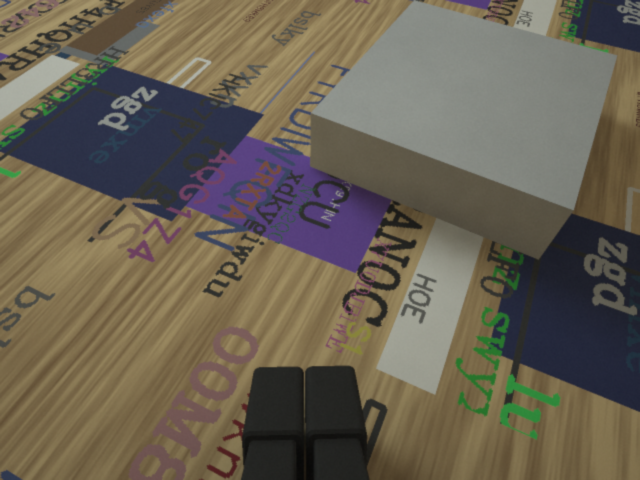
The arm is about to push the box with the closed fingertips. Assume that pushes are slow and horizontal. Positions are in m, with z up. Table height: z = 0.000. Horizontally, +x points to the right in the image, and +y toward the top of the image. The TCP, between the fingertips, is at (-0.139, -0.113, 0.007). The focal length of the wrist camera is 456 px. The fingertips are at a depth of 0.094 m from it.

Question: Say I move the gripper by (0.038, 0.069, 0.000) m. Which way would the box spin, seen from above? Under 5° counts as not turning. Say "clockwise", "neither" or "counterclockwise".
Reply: neither
